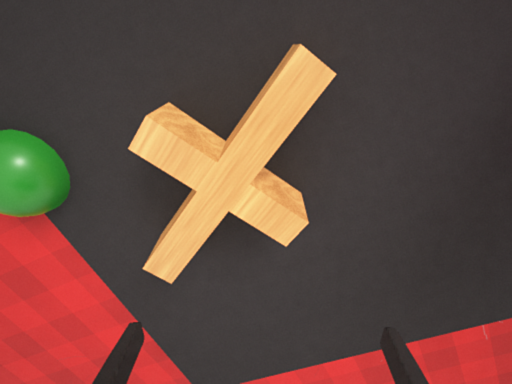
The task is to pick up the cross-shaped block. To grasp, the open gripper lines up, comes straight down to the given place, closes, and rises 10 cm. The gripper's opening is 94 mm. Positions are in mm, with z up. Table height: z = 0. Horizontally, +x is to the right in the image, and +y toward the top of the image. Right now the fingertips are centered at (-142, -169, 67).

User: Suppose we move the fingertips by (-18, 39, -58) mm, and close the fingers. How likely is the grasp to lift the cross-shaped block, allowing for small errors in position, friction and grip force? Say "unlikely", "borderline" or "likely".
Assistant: likely

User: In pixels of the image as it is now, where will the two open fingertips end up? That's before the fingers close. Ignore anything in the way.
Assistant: (137, 179) and (320, 181)
